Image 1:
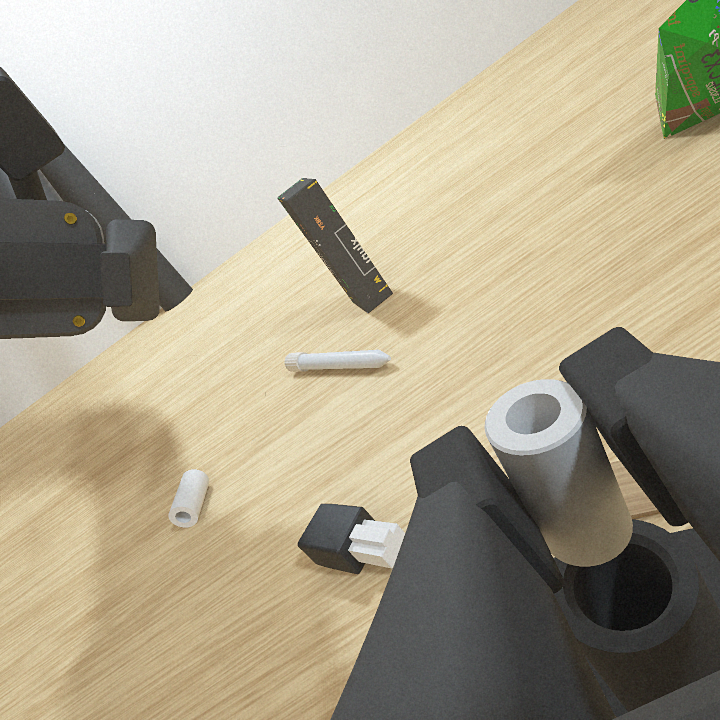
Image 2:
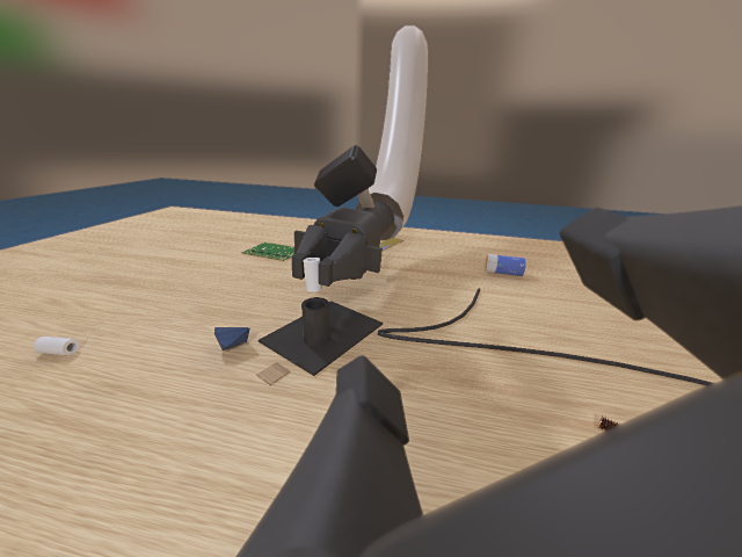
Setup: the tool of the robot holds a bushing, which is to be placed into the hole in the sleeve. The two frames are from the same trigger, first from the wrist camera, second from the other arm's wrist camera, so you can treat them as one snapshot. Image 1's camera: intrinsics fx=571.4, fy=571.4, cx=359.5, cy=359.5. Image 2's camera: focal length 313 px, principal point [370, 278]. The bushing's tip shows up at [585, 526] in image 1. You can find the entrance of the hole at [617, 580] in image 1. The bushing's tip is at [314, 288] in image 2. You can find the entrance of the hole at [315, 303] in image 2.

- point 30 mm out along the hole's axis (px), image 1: [544, 465]
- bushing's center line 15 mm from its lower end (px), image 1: [556, 465]
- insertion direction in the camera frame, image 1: [0.55, 0.72, 0.44]
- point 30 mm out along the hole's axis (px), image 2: [314, 271]
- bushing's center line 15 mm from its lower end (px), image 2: [312, 272]
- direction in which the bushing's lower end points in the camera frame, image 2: [0.02, 0.94, 0.34]
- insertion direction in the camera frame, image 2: [-0.04, 0.91, 0.42]
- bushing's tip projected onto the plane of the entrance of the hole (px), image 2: [315, 303]
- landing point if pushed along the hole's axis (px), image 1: [617, 578]
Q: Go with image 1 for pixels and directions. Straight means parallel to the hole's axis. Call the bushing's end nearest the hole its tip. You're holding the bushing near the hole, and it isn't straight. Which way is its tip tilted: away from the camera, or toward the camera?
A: away
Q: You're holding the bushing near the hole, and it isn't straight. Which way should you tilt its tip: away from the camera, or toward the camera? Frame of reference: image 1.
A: toward
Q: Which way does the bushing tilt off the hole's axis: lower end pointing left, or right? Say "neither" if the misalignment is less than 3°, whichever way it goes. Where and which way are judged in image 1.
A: left
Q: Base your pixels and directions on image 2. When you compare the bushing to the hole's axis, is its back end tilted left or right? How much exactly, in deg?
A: 3° left
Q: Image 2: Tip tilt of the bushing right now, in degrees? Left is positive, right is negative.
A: -3°
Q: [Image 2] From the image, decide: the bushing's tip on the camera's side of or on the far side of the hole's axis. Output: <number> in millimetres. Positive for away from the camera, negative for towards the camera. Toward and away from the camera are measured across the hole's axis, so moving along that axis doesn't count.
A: -0.2
